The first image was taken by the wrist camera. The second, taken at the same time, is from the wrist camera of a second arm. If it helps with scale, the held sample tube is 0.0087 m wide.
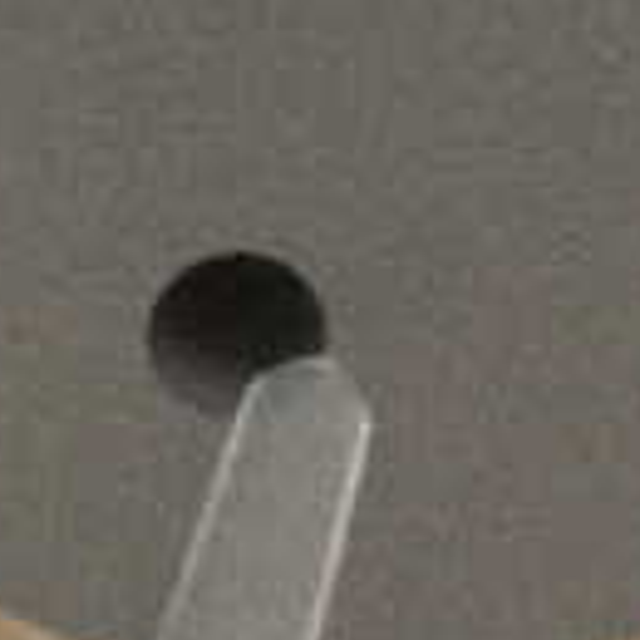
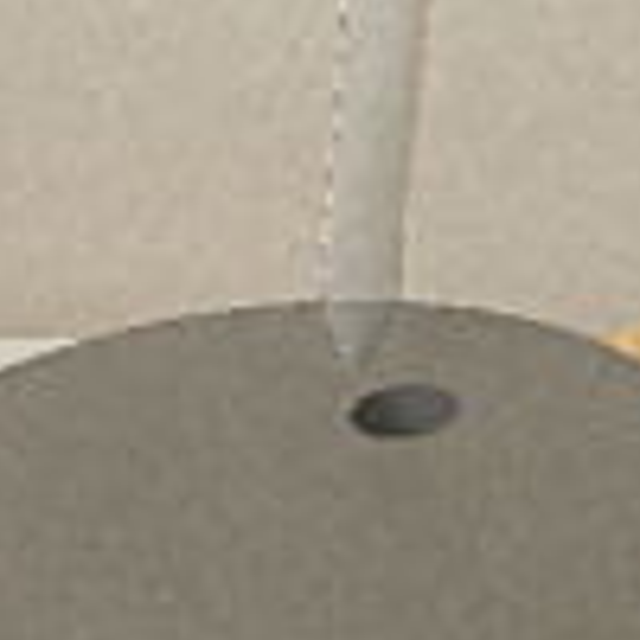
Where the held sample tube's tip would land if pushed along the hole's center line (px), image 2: [359, 406]
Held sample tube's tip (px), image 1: [320, 370]
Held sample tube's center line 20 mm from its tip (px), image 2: [370, 192]
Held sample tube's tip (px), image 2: [354, 362]

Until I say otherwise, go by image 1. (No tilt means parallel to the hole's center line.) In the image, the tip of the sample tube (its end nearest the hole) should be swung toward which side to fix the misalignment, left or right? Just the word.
left

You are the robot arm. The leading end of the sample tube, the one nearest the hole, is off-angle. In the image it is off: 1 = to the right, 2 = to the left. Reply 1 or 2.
1
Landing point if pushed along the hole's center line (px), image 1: [316, 340]

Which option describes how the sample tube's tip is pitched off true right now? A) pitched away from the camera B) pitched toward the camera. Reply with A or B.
B

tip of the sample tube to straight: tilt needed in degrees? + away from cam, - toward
+3°
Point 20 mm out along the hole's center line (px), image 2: [385, 245]
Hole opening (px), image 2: [404, 411]
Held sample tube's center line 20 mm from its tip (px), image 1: [277, 513]
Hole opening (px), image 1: [237, 337]

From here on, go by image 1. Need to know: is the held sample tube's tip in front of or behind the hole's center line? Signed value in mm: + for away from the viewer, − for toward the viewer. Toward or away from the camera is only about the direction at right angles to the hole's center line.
0.8

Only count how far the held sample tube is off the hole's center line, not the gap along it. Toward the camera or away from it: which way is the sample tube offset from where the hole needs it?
Away
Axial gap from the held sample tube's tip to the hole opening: 5.5 mm
